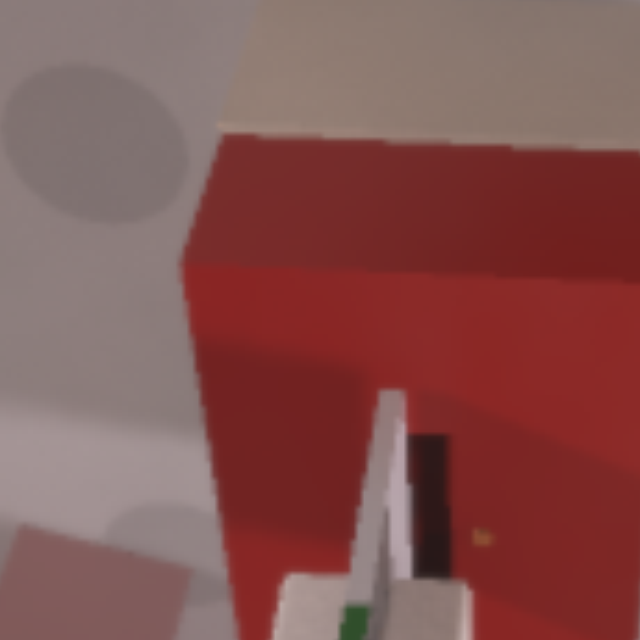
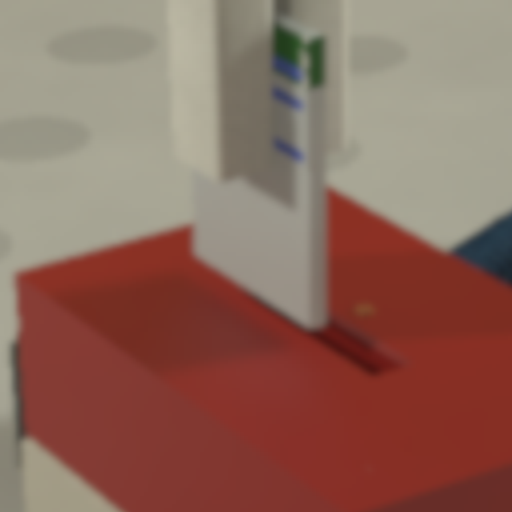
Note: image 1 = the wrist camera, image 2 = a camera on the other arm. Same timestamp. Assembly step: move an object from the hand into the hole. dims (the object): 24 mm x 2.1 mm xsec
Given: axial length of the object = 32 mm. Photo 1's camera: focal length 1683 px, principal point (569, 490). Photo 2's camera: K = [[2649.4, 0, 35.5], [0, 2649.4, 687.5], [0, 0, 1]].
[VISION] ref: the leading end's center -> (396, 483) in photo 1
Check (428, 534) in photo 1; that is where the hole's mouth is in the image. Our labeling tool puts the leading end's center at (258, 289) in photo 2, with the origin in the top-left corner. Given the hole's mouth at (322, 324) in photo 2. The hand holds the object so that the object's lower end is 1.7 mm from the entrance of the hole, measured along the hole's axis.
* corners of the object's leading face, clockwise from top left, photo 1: (380, 387), (403, 388), (411, 569), (391, 568)
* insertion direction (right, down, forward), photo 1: [0.03, -0.69, 0.72]
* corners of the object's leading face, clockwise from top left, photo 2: (194, 256), (210, 251), (326, 325), (310, 330)
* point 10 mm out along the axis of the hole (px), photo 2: (321, 239)
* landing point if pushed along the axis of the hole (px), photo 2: (259, 303)
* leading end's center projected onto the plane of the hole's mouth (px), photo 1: (398, 471)
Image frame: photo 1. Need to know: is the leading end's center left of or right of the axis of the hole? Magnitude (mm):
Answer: left, 3.8 mm
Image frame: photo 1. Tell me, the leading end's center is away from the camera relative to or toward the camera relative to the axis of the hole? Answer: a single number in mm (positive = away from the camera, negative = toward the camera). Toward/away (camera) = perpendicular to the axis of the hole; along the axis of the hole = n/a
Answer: -8.1
